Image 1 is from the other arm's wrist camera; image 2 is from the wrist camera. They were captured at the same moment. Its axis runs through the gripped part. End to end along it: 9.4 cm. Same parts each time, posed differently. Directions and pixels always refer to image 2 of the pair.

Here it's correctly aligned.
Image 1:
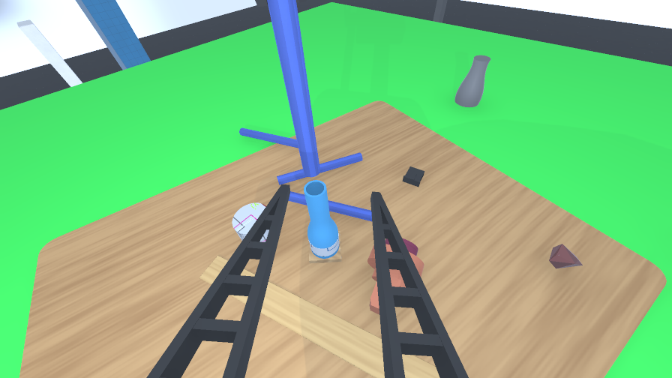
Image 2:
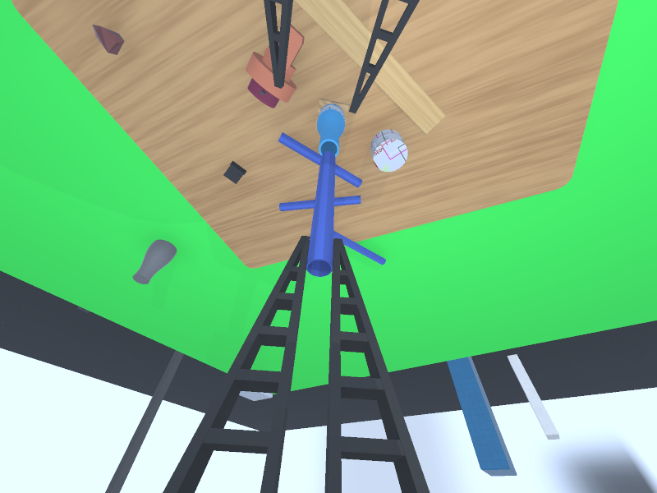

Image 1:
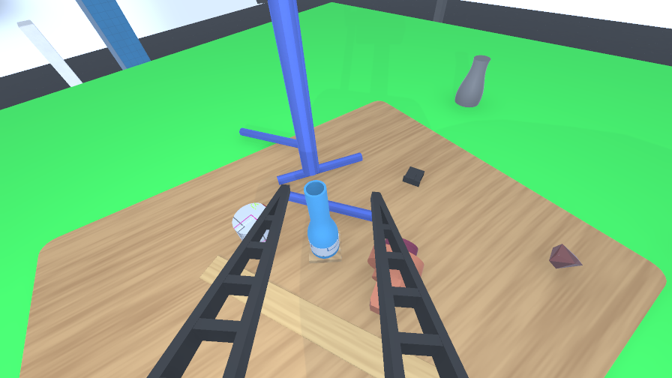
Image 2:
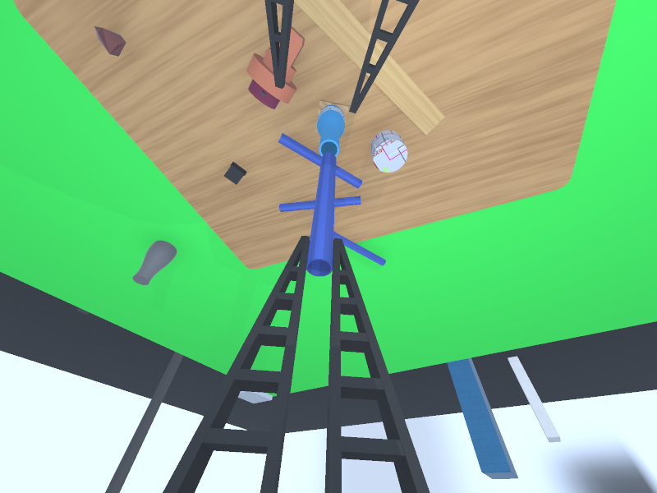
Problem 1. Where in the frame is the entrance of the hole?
(329, 149)
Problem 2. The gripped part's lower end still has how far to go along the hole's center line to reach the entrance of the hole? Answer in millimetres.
15.7 mm

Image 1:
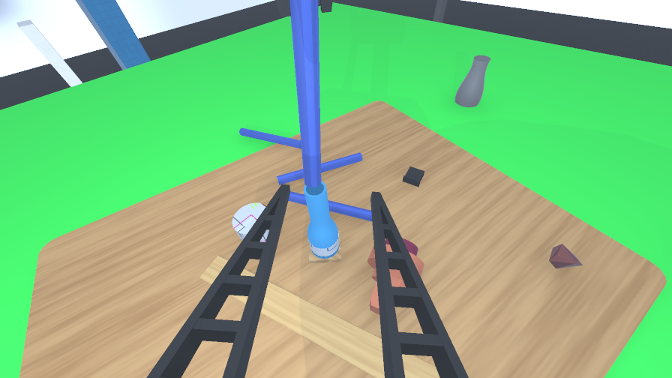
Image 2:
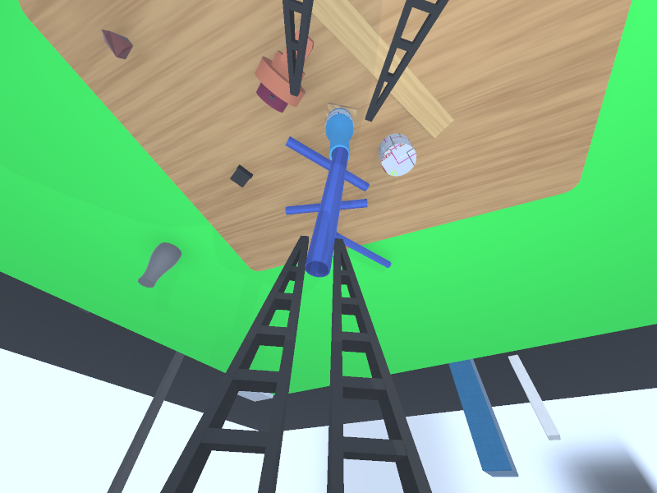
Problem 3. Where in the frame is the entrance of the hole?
(339, 155)
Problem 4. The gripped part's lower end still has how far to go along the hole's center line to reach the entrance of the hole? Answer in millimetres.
12.4 mm

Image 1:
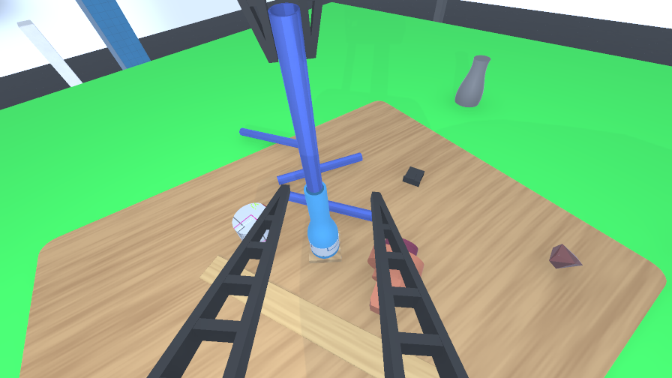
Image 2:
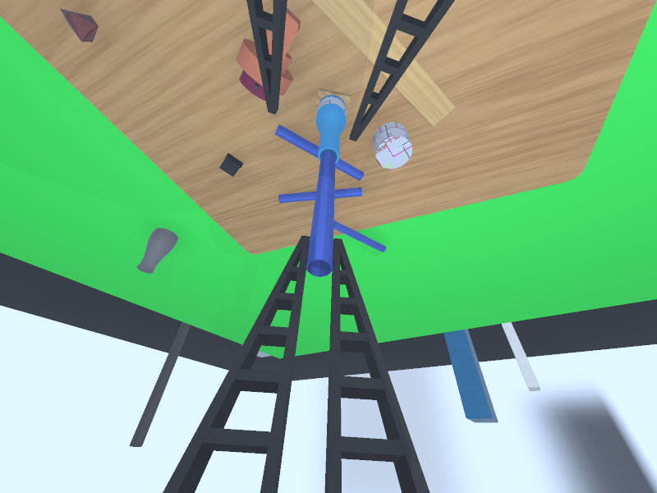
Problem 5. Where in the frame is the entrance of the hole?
(328, 156)
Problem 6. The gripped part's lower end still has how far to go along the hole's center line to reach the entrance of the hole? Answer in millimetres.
2.6 mm
